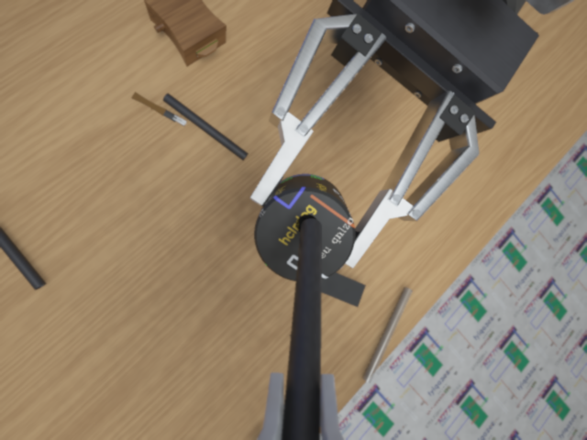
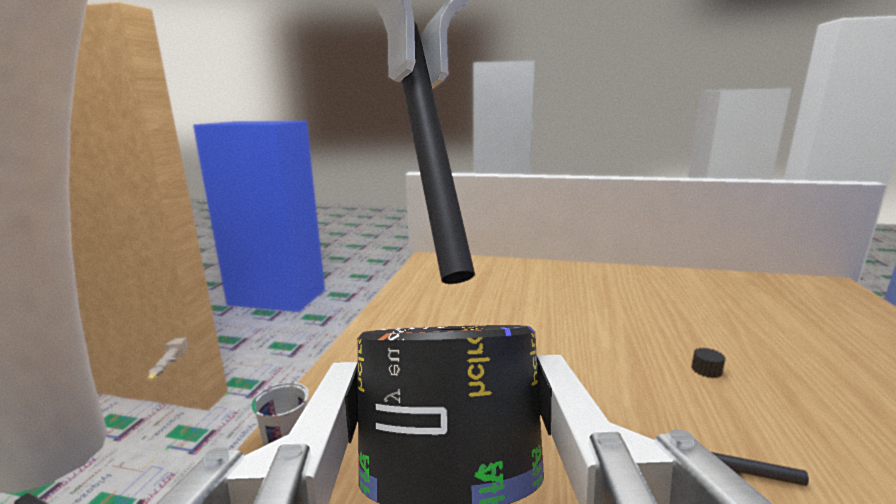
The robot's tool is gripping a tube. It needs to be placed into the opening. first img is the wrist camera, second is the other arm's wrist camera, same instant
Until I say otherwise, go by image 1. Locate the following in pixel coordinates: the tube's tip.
[311, 227]
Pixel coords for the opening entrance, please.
[307, 224]
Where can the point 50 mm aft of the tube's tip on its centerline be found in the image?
[306, 316]
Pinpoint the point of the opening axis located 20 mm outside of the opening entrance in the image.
[307, 238]
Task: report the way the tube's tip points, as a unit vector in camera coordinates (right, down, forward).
[0.08, -0.59, 0.80]
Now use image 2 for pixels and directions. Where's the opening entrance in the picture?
[457, 329]
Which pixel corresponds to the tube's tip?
[458, 277]
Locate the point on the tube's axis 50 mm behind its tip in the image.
[428, 137]
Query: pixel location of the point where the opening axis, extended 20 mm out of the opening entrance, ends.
[455, 260]
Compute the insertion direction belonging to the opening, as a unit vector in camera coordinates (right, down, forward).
[0.04, 0.99, -0.13]
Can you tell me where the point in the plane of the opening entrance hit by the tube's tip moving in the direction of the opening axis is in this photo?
[460, 329]
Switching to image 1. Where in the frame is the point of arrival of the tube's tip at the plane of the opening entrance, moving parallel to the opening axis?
[311, 217]
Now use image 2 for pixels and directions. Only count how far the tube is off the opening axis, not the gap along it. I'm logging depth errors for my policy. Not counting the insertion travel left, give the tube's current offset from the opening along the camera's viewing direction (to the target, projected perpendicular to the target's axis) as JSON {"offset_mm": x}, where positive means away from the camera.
{"offset_mm": -4.1}
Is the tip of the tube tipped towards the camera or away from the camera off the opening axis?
Towards
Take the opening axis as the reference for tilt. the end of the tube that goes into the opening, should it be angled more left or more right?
left
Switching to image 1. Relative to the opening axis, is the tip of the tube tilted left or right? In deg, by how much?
Right, 3°
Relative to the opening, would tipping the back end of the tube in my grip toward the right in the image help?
Yes
